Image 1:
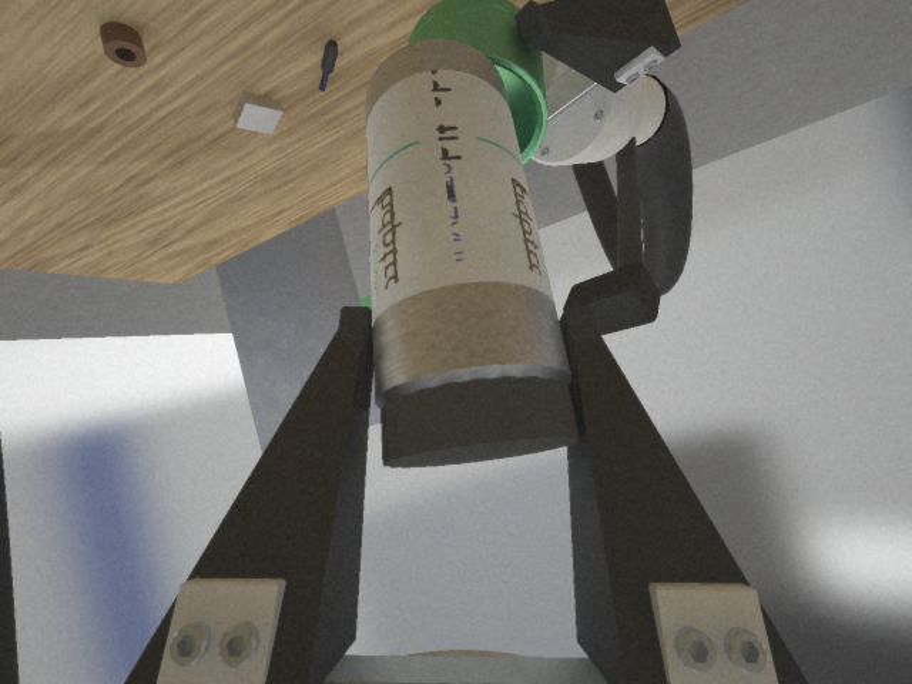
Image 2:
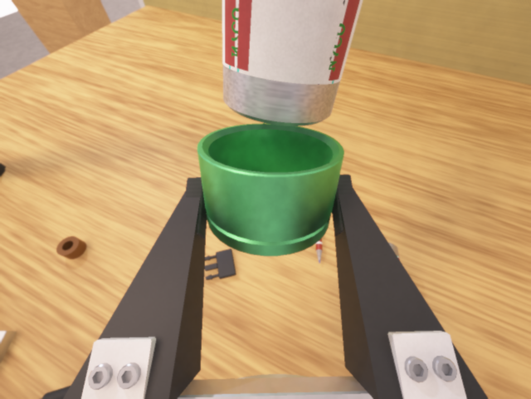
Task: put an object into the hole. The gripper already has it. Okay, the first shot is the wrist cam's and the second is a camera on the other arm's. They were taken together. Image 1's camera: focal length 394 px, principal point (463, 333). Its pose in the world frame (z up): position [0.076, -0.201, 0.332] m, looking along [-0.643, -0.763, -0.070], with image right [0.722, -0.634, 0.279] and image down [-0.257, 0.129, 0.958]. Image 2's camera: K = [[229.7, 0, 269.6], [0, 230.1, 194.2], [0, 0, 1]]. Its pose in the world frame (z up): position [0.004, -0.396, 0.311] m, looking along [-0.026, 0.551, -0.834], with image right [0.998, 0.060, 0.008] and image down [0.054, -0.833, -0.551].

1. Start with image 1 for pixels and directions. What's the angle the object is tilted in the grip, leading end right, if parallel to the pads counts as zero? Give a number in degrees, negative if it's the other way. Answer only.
-7
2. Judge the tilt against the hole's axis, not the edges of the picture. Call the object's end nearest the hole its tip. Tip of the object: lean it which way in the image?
Right
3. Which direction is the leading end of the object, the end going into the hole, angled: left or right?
left
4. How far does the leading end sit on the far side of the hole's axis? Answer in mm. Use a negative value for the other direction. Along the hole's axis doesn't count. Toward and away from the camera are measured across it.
-15.2
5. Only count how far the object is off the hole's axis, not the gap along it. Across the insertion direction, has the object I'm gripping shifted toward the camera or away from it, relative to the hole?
It has shifted toward the camera.
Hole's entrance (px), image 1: (473, 129)
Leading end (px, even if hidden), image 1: (436, 109)
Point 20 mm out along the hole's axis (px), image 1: (473, 169)
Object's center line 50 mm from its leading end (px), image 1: (452, 230)
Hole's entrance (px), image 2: (271, 142)
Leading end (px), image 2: (277, 107)
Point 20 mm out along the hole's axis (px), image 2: (273, 86)
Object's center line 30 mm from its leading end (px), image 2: (288, 24)
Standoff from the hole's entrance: 9.2 mm
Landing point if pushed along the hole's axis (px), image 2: (276, 127)
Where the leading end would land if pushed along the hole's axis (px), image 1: (437, 90)
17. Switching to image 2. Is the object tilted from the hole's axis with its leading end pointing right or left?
Left
